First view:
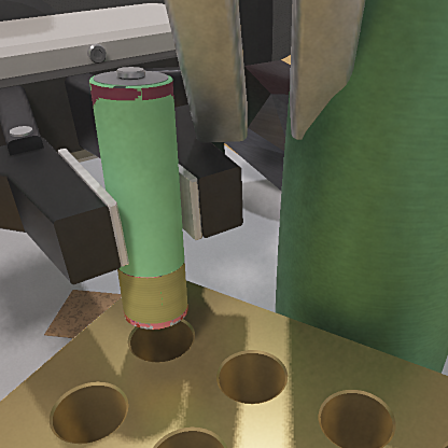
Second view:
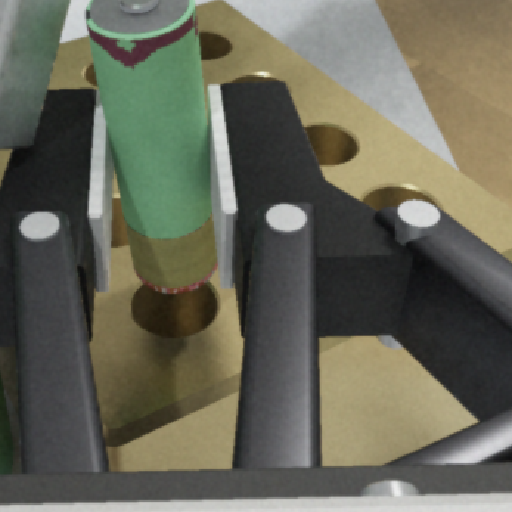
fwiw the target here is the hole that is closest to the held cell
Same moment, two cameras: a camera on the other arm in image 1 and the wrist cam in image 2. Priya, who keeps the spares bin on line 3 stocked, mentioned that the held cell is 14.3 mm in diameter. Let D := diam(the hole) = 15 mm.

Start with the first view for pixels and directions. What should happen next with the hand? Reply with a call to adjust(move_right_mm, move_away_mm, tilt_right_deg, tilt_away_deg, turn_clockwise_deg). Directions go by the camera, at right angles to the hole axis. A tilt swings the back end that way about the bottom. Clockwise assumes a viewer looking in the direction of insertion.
adjust(0.2, 0.8, -3, -7, 0)

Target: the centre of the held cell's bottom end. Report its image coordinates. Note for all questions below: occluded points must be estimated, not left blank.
[156, 311]

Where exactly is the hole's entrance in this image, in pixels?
[161, 337]

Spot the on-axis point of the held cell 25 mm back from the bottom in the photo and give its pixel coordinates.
[145, 209]

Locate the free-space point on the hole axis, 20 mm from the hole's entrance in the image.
[151, 271]

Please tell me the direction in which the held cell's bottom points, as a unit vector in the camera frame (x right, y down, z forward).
[-0.03, 0.83, 0.55]

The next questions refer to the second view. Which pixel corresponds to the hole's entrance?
[174, 302]

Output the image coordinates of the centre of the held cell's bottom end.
[176, 260]

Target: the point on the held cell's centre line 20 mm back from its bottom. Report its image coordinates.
[163, 173]

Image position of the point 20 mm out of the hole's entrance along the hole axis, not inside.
[172, 213]

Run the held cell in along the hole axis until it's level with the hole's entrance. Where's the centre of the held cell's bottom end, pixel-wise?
[177, 299]

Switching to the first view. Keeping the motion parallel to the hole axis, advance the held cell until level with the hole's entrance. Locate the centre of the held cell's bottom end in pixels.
[161, 340]
